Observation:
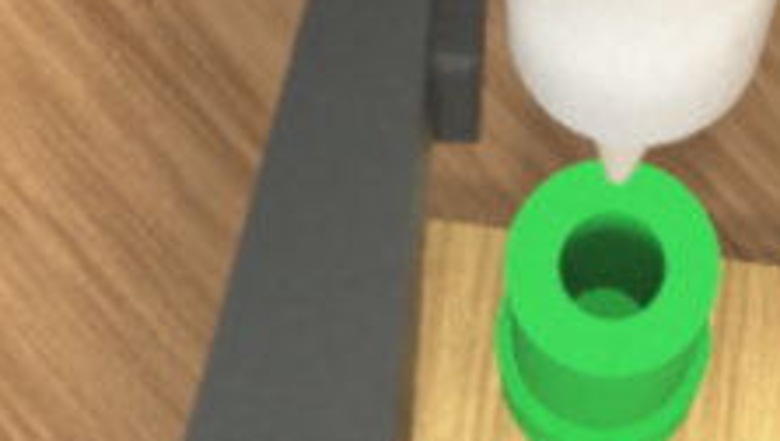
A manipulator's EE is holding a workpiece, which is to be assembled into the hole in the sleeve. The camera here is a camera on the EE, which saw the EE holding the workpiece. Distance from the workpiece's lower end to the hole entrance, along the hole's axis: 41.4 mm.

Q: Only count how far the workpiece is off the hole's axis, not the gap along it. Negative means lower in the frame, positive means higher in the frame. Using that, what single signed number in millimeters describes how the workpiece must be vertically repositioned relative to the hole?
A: -0.9 mm
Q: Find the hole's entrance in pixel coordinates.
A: (612, 265)
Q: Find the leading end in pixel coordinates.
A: (618, 171)
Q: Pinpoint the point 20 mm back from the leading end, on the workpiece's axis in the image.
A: (624, 117)
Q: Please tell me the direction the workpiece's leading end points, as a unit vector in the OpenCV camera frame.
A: [-0.03, 0.36, 0.93]
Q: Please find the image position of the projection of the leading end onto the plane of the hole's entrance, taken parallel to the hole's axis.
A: (608, 257)
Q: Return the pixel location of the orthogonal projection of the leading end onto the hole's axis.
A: (623, 181)
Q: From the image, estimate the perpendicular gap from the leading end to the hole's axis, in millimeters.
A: 1.0
